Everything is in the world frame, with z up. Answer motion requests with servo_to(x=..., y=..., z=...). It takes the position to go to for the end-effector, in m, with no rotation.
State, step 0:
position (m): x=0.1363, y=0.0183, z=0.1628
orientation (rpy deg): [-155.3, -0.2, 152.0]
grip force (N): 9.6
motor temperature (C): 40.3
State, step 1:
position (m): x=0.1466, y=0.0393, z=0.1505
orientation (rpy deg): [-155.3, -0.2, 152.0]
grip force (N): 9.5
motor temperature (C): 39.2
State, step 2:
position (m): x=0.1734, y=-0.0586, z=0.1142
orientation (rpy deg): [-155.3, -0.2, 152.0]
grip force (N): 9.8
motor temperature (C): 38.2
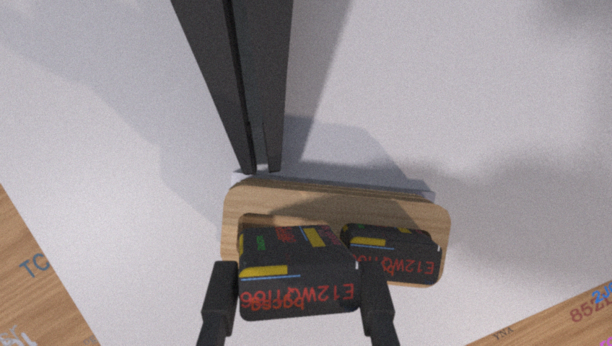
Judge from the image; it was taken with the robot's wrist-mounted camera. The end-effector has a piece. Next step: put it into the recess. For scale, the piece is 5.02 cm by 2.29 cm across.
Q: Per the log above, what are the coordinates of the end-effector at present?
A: x=0.1734, y=-0.0586, z=0.1142
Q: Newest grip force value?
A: 9.8 N
